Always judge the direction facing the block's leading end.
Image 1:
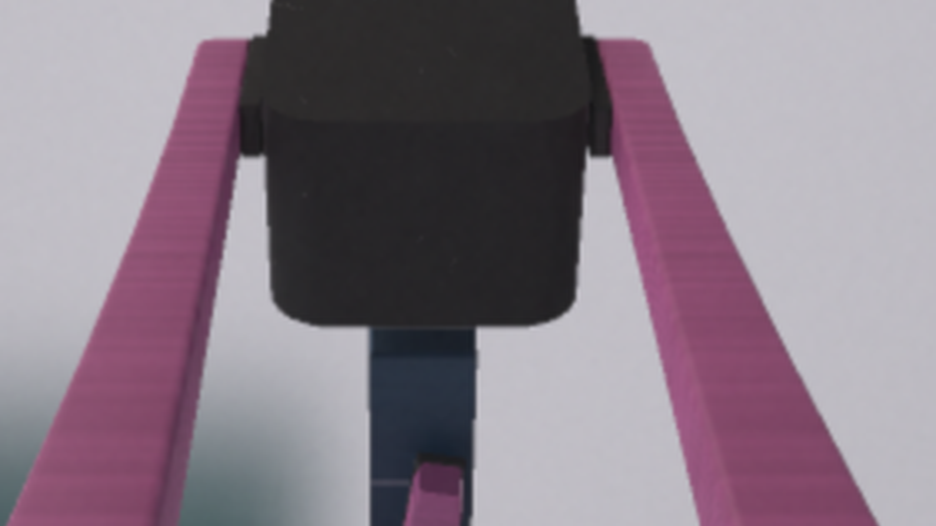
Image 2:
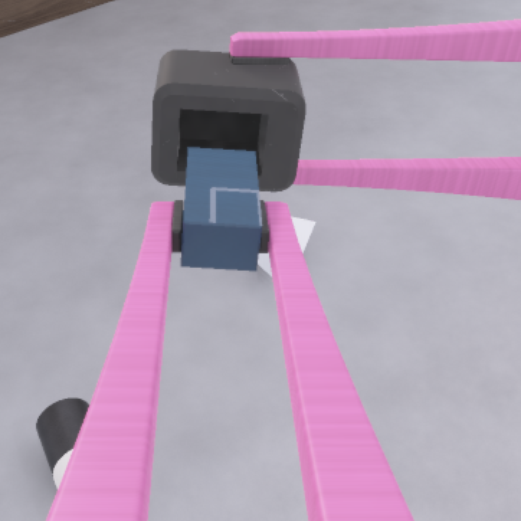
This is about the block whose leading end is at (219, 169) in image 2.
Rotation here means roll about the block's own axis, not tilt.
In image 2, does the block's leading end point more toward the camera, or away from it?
Away
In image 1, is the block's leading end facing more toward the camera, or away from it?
Toward
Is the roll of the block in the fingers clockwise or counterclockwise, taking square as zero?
Counterclockwise
